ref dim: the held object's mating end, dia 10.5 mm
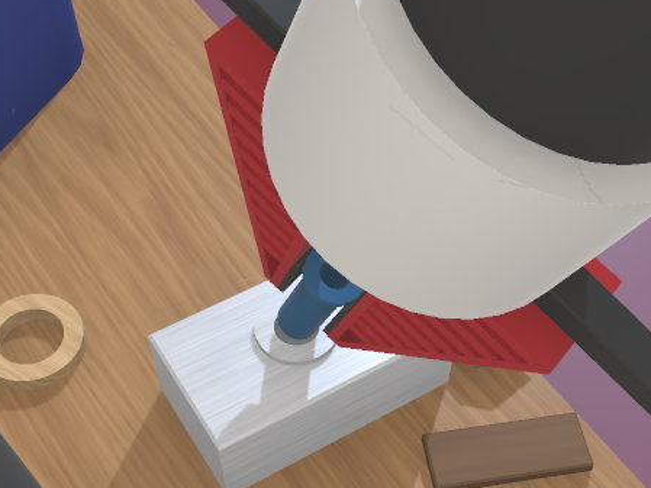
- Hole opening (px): (296, 326)
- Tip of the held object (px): (297, 319)
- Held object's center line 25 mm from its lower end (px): (329, 281)
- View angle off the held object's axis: 26 deg
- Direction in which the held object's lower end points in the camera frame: [-0.31, 0.25, 0.92]
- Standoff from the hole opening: 2 mm
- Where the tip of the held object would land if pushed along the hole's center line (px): (298, 324)
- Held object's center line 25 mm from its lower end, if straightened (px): (295, 254)

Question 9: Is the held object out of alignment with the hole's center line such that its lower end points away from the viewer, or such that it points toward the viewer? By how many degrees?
Away, 16 deg

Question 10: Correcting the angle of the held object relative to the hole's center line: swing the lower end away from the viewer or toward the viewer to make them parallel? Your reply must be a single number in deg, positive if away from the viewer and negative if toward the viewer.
-16

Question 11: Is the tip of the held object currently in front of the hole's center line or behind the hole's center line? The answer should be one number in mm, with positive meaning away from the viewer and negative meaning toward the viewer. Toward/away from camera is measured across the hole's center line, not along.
0

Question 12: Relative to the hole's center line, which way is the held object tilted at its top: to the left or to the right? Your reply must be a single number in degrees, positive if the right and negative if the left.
17

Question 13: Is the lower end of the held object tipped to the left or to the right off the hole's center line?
Left
